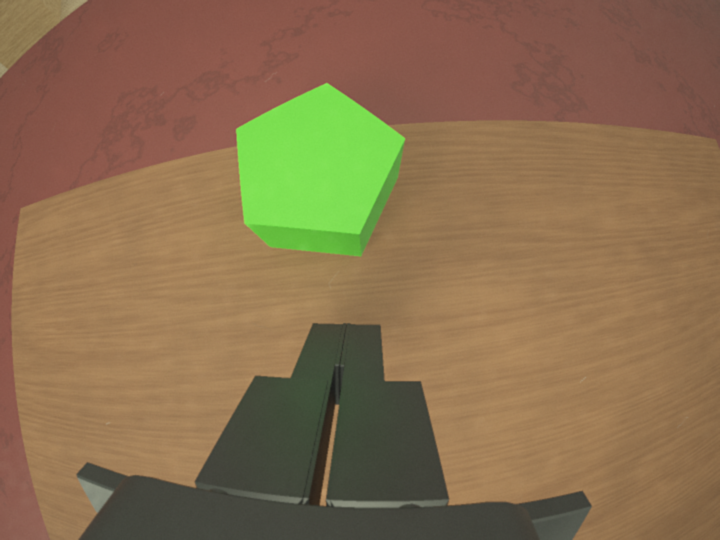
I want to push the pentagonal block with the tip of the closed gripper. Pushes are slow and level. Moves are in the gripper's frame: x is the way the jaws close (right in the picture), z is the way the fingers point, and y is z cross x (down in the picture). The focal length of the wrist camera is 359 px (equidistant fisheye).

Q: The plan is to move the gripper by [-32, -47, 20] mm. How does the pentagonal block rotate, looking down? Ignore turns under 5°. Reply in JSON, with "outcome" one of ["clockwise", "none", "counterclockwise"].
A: {"outcome": "clockwise"}
